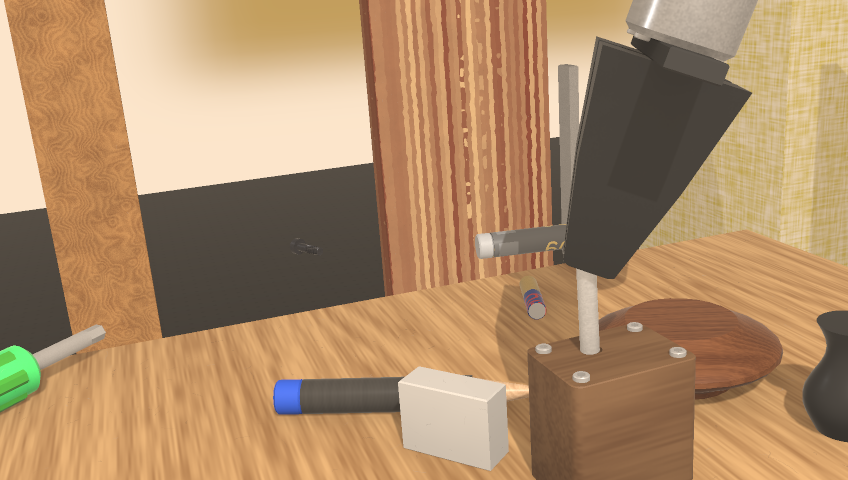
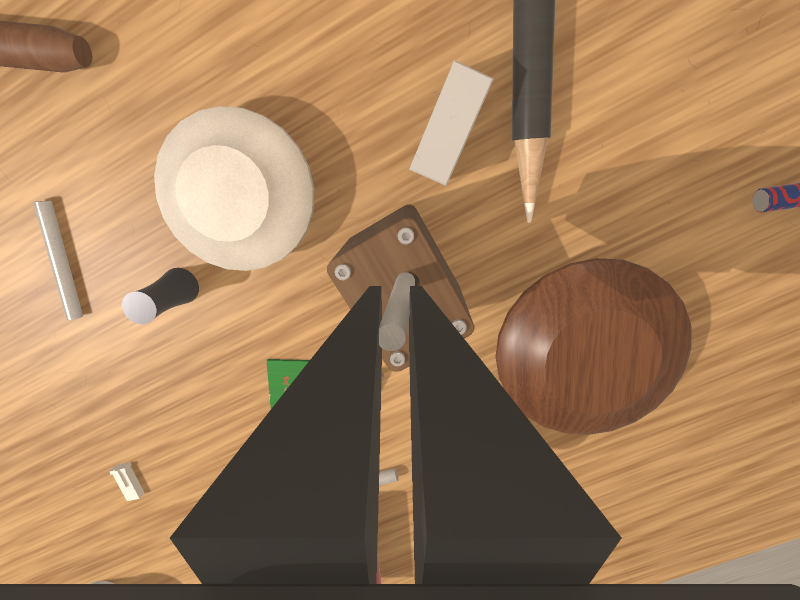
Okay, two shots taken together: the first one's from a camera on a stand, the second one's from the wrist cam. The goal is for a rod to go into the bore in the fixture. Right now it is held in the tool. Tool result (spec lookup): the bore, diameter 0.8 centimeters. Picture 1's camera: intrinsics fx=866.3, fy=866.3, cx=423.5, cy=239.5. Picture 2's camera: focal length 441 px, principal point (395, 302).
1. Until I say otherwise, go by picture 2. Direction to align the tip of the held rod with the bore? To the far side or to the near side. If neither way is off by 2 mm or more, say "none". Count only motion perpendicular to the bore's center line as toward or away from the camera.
none
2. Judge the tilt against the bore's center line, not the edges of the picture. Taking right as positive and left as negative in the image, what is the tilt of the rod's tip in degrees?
2.6°
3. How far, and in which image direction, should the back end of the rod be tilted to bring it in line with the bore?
2.6° to the right
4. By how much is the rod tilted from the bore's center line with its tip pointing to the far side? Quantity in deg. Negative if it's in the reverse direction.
1.5
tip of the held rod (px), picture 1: (590, 350)
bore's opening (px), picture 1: (591, 349)
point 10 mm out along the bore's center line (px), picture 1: (590, 324)
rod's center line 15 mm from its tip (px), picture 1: (588, 312)
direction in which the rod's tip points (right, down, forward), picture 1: [0.10, 0.94, 0.33]
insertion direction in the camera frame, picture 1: [0.07, 0.95, 0.29]
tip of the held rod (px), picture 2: (405, 281)
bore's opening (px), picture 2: (408, 282)
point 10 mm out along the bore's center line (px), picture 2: (408, 290)
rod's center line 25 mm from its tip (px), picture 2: (400, 300)
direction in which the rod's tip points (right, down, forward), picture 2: [0.08, -0.28, 0.96]
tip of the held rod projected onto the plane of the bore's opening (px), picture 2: (405, 281)
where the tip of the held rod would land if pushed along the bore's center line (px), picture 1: (590, 350)
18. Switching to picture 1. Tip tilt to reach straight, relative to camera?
2.6° toward the camera.
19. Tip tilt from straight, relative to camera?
2.6° away from the camera.
